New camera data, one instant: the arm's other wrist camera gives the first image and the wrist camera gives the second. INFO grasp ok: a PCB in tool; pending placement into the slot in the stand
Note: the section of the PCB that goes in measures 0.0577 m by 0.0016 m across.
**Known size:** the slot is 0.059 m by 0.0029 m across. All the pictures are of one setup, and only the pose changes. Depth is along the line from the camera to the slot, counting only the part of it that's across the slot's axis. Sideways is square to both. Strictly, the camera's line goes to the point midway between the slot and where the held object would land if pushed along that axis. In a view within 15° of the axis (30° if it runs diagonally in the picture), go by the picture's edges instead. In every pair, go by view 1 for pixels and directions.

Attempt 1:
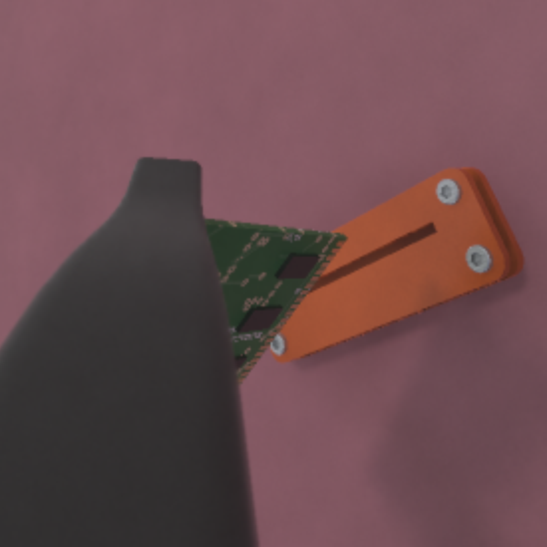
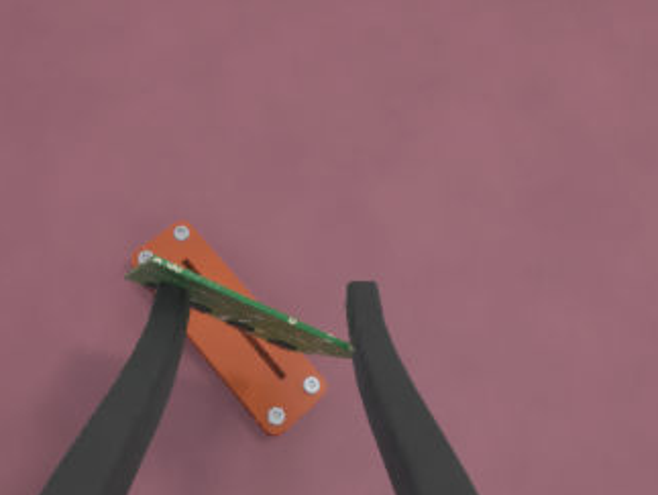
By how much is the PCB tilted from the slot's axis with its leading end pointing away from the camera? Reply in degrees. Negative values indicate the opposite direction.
20.2
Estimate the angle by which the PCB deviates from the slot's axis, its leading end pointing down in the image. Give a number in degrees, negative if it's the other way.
2.6
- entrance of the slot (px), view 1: (353, 266)
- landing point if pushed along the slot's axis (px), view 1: (377, 310)
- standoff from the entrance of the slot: 0.0375 m

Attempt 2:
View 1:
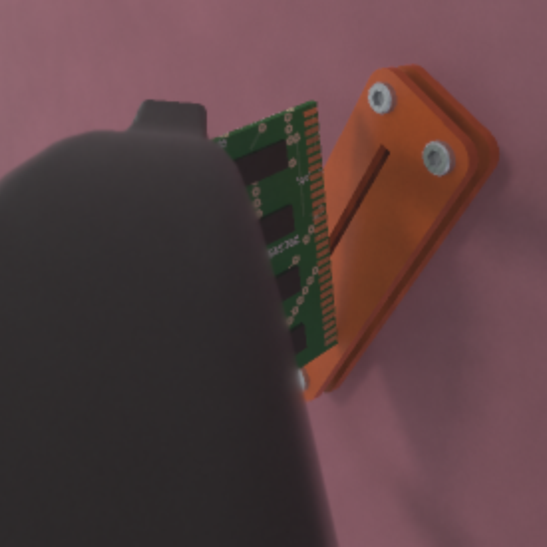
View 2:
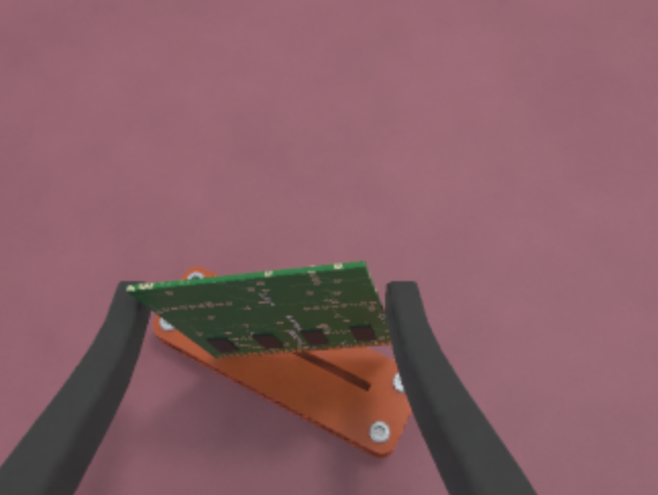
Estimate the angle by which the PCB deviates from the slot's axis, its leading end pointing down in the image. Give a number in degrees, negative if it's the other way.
-9.7
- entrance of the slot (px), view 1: (332, 241)
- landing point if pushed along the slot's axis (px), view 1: (343, 222)
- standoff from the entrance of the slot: 0.0050 m

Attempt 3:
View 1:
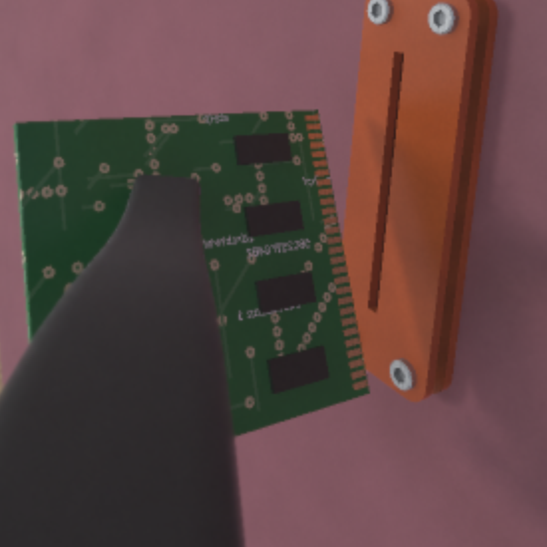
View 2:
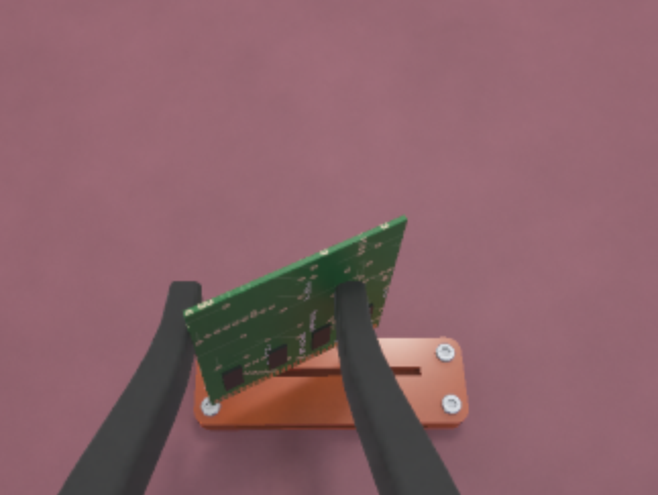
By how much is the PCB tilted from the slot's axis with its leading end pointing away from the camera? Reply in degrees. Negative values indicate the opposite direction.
-2.1
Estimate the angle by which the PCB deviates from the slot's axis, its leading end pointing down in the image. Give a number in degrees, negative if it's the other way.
2.9
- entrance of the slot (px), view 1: (385, 185)
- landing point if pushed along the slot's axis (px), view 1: (383, 234)
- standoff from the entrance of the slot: 0.0127 m
